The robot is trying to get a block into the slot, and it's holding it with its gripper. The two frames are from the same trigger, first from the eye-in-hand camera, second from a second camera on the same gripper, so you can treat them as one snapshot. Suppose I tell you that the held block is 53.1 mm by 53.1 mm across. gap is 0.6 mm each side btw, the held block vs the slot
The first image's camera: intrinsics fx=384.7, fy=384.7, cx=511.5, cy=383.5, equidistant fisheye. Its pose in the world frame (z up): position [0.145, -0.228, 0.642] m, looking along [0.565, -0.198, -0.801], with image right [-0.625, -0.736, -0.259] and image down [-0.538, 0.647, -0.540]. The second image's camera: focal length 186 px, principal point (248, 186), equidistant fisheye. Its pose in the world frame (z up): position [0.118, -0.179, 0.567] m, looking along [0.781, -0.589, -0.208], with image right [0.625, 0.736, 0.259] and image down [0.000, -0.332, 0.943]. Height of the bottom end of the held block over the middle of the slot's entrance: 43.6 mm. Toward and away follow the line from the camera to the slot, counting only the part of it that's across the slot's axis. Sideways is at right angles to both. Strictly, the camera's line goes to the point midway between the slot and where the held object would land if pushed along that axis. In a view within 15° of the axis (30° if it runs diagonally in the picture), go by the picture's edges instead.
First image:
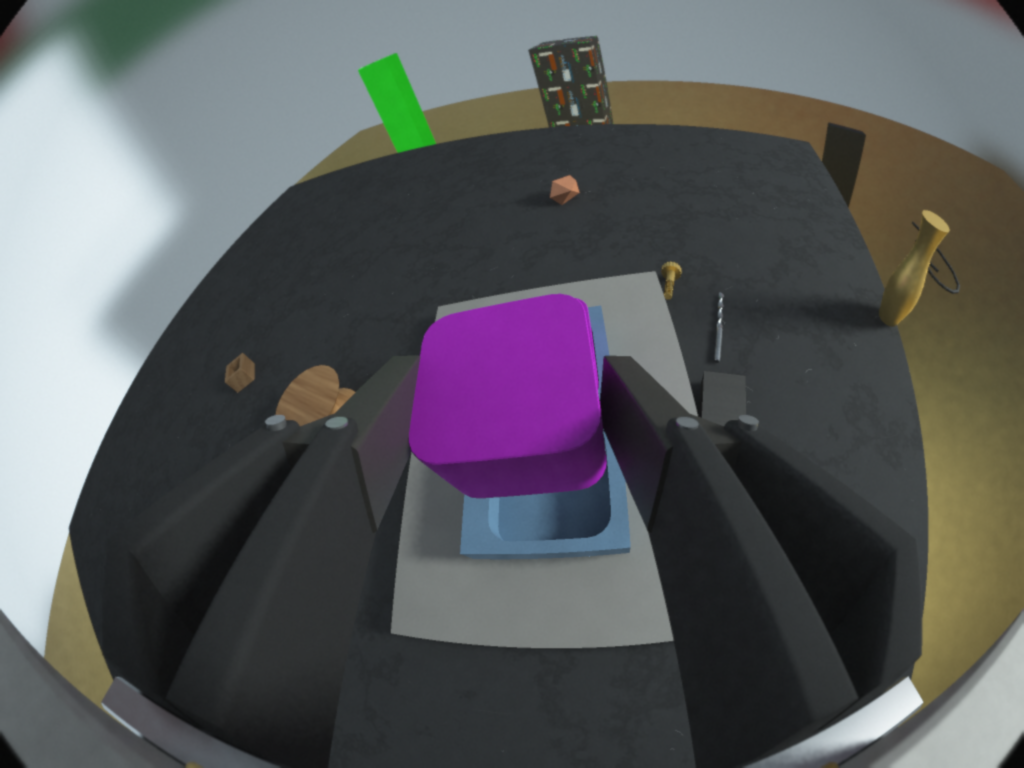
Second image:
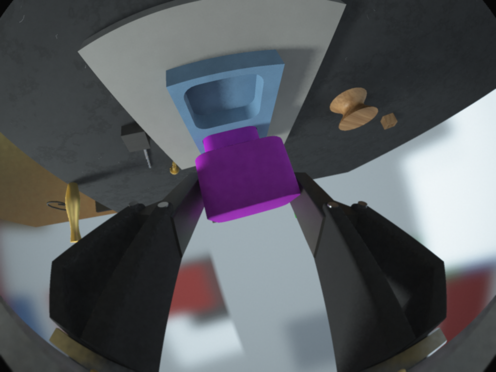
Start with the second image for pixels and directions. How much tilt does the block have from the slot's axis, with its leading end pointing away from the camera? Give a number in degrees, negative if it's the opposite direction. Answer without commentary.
+1
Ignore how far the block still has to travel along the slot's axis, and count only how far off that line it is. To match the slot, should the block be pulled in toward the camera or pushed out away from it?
Pulled in
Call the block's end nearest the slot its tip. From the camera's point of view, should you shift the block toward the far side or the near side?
The near side
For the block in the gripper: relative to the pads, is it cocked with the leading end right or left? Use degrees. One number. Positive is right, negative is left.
-15
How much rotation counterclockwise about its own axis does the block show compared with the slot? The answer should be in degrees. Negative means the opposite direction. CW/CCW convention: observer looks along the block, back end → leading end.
+1
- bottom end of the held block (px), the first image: (526, 423)
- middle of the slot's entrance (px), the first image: (547, 480)
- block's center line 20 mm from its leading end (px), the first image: (512, 395)
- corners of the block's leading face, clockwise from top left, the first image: (461, 372), (592, 352), (609, 486), (453, 500)
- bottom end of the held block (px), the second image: (240, 161)
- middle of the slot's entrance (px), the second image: (226, 104)
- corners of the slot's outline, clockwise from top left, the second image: (179, 89), (265, 72), (258, 117), (197, 131)
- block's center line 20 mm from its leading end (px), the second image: (247, 189)
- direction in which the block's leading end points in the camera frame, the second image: [-0.26, -0.94, 0.23]
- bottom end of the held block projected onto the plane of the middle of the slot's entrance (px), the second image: (226, 110)
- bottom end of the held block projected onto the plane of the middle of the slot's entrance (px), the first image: (548, 466)
